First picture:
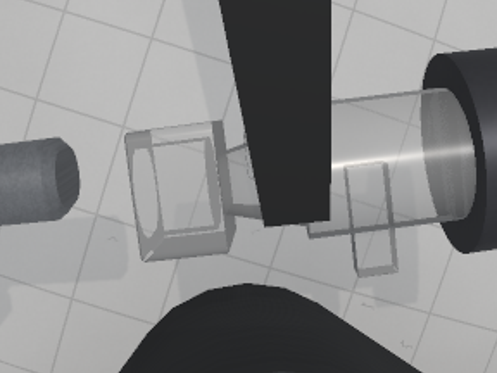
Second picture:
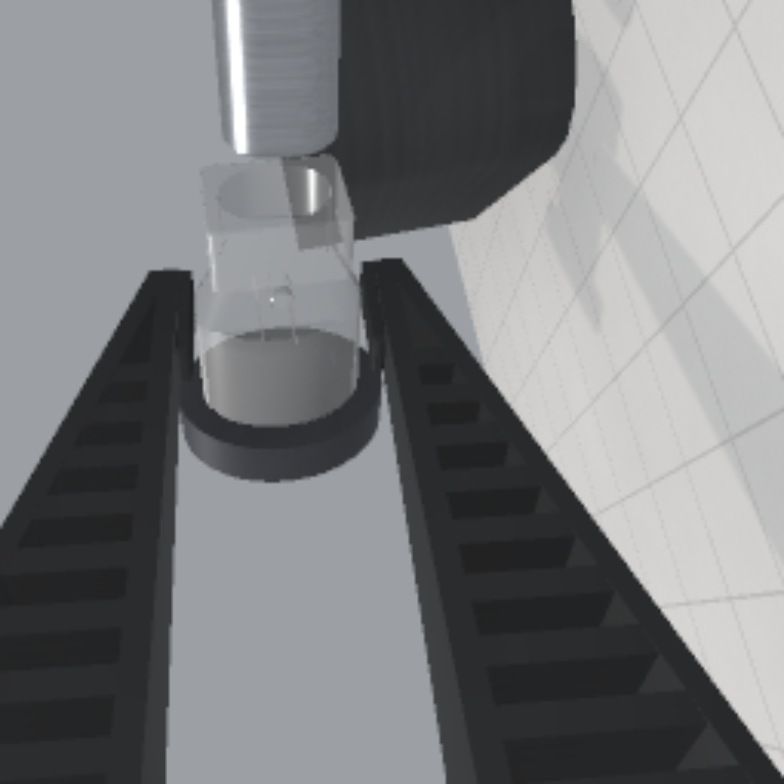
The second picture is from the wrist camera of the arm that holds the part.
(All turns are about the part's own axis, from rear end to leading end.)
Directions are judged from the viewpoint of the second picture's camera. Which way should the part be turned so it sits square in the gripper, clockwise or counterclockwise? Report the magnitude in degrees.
clockwise, 4.7°
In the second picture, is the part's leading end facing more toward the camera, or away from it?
toward
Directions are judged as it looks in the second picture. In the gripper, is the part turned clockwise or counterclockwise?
counterclockwise
